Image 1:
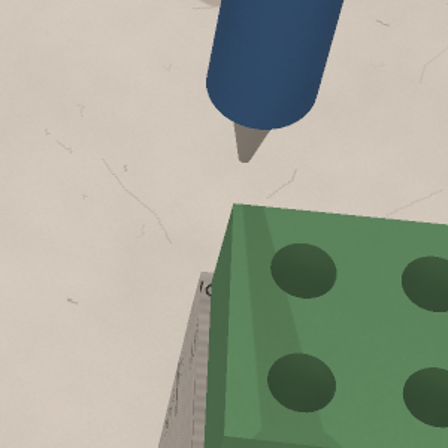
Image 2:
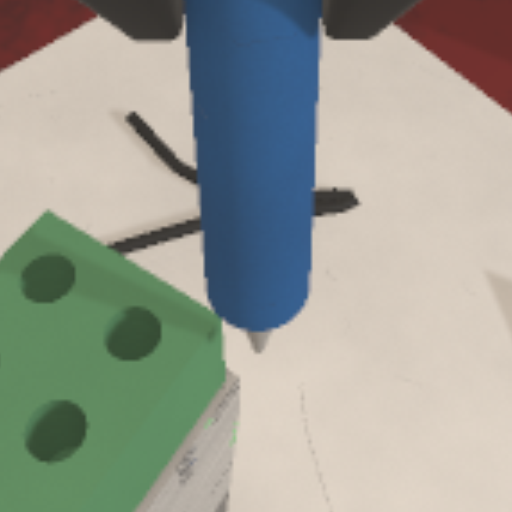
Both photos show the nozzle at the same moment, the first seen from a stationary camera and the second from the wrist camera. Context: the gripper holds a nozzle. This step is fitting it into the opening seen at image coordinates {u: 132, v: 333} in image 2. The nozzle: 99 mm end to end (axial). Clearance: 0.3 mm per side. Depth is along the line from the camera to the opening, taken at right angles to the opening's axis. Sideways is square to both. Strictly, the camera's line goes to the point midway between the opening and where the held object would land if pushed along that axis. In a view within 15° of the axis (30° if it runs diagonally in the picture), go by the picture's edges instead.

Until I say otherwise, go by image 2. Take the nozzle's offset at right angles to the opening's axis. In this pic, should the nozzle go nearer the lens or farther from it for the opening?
Farther

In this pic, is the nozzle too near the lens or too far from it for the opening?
Too near

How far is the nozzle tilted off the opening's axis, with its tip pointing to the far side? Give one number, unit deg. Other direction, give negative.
-1.8

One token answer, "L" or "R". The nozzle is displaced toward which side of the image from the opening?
R

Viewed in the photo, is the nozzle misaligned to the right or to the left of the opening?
Right

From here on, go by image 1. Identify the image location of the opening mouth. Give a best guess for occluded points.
[303, 270]

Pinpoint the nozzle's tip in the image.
[244, 158]

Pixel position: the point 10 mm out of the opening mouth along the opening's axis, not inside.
[315, 238]

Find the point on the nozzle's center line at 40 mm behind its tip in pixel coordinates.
[278, 11]

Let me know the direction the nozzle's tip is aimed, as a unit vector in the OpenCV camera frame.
[0.06, 0.49, 0.87]

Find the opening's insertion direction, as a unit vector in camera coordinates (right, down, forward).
[0.03, 0.51, 0.86]

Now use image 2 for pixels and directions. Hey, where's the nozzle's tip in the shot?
[259, 348]

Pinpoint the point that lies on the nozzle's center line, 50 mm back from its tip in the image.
[256, 176]

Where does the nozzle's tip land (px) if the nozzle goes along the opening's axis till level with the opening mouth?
[259, 348]

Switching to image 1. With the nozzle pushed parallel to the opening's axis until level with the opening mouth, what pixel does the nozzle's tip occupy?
[244, 158]
